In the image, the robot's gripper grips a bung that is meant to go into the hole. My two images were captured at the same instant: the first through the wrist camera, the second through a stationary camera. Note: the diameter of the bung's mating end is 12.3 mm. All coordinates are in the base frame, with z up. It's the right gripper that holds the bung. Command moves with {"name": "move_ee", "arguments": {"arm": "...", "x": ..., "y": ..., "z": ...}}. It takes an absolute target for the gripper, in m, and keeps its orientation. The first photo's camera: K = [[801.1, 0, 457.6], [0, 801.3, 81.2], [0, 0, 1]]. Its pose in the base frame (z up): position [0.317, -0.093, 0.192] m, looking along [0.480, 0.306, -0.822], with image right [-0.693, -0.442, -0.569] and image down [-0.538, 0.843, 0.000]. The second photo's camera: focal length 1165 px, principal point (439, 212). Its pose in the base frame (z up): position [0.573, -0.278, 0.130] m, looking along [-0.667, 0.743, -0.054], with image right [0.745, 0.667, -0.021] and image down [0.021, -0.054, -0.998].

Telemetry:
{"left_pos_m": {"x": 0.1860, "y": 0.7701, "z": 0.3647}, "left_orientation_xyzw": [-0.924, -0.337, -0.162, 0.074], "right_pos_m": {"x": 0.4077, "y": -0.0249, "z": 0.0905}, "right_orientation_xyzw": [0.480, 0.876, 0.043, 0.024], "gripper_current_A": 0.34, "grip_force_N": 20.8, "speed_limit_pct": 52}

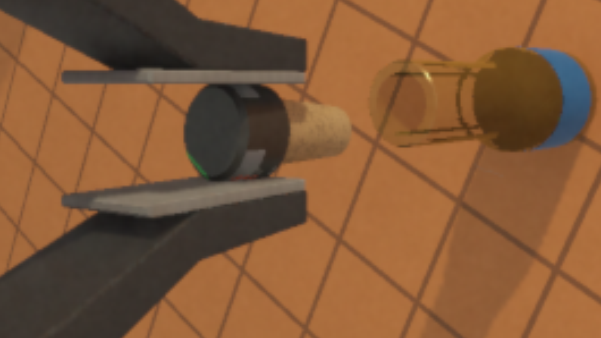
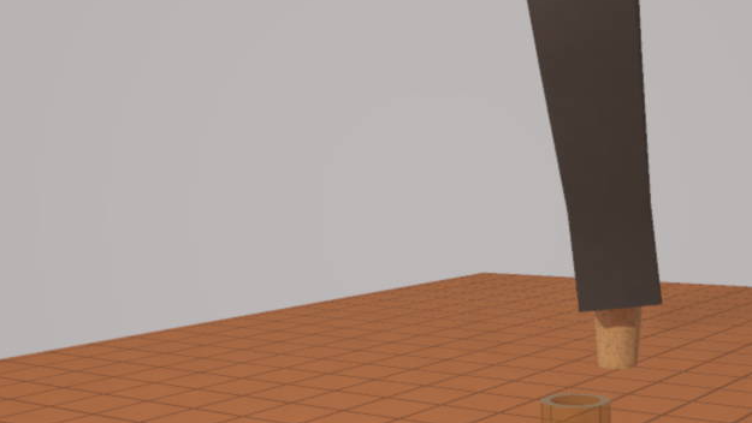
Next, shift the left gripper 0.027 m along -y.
{"name": "move_ee", "arguments": {"arm": "left", "x": 0.1860, "y": 0.7431, "z": 0.3647}}
